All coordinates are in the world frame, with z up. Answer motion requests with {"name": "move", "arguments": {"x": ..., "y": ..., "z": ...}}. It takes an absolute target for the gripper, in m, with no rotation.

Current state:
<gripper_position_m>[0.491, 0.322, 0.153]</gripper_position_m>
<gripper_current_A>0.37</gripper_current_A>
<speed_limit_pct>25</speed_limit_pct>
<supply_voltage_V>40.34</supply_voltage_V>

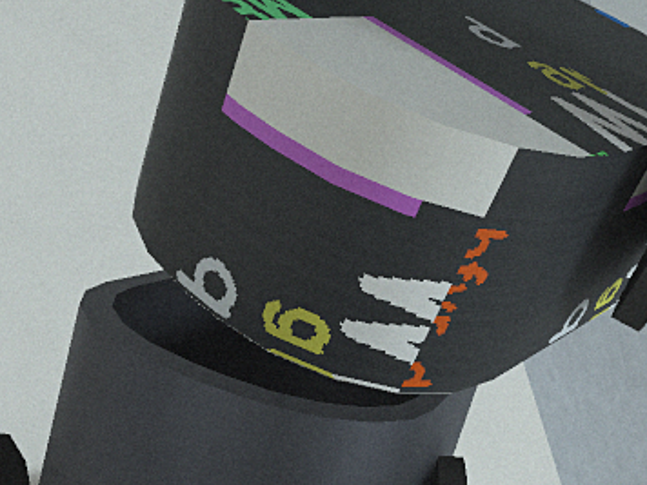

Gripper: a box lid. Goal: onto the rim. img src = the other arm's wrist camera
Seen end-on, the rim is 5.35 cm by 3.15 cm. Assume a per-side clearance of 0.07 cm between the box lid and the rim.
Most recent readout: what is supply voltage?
40.34 V
